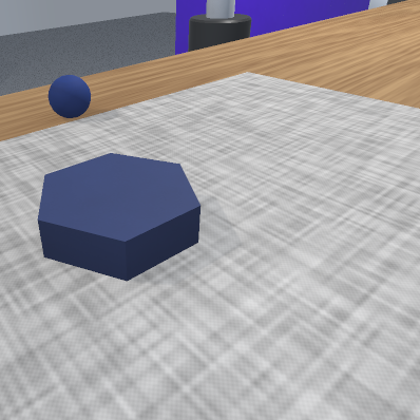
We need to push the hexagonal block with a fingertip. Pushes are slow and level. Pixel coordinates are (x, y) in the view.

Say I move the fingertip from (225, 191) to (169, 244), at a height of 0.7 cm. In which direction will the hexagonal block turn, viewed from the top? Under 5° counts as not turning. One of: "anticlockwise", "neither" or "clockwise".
clockwise
